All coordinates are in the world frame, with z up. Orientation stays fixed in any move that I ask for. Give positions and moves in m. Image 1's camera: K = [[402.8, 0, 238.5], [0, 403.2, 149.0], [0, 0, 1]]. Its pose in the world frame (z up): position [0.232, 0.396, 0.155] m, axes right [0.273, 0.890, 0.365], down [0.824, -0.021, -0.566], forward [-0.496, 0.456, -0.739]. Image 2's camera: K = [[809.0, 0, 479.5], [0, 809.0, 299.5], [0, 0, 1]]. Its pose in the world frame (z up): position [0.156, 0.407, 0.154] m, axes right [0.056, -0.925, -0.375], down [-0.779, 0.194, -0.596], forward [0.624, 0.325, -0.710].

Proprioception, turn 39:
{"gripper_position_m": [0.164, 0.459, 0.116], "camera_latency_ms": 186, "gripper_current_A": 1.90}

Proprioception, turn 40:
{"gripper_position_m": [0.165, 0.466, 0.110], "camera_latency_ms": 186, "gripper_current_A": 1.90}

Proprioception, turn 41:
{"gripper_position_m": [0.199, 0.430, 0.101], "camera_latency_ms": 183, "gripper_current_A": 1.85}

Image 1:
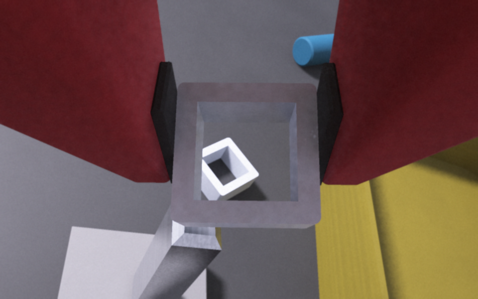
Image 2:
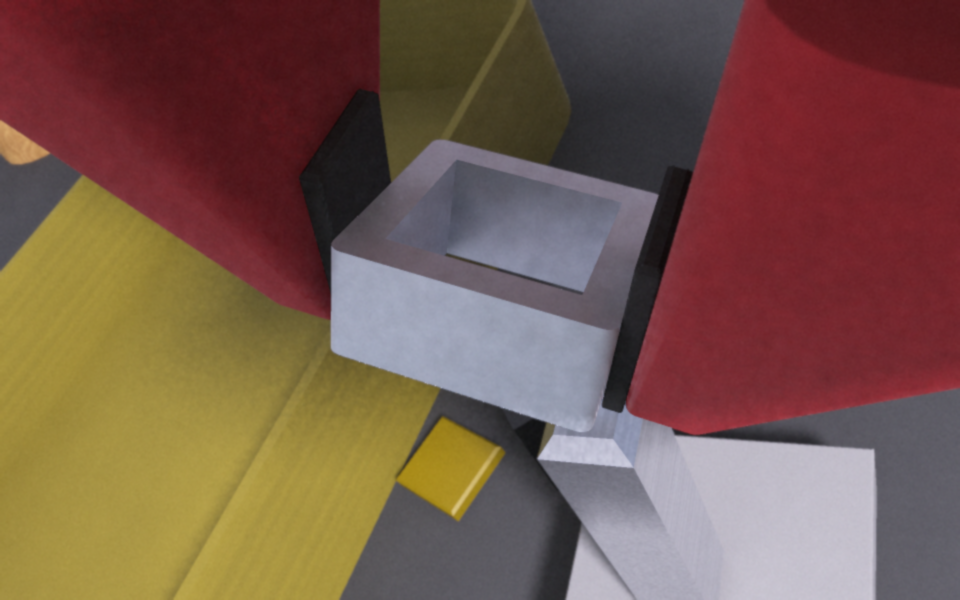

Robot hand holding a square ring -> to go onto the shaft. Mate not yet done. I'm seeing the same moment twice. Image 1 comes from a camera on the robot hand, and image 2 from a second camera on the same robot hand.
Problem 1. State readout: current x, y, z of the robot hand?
[0.199, 0.430, 0.101]
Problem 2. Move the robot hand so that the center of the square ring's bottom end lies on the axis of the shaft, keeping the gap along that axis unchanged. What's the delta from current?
[0.001, -0.003, 0.000]
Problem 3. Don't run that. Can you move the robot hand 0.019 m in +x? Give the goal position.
[0.218, 0.430, 0.101]
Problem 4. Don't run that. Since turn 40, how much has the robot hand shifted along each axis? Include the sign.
[0.034, -0.036, -0.009]
